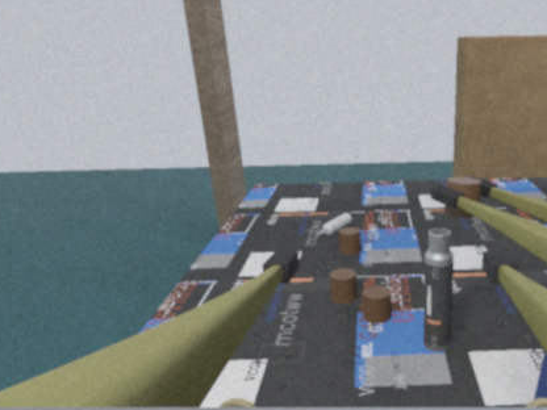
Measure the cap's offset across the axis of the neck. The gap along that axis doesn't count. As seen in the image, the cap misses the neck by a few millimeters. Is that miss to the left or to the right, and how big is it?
To the right, 12.0 mm
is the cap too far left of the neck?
no
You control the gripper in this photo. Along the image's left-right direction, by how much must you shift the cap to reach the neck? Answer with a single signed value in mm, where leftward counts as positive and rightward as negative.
+12.0 mm
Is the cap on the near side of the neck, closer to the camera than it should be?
No
